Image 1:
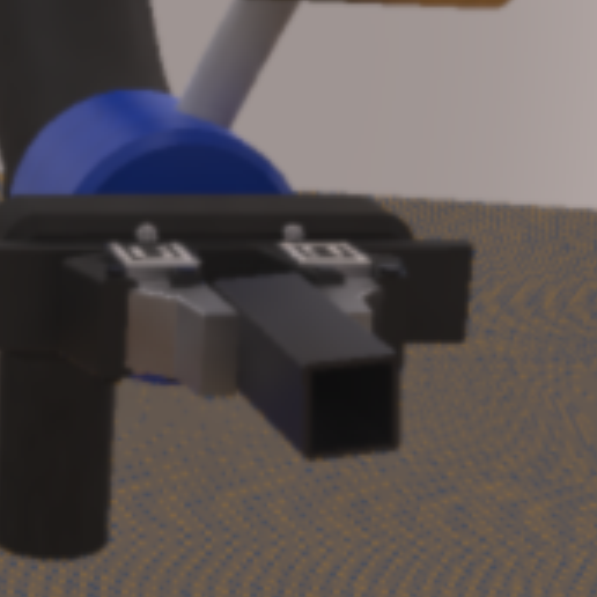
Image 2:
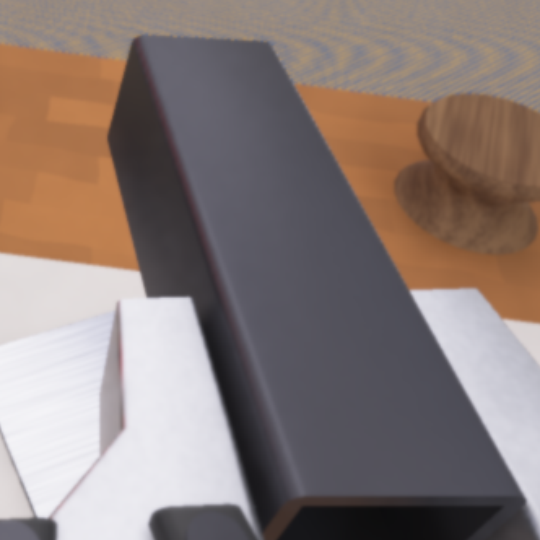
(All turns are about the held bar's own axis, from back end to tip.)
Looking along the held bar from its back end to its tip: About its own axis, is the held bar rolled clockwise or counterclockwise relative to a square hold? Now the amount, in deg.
5 deg clockwise
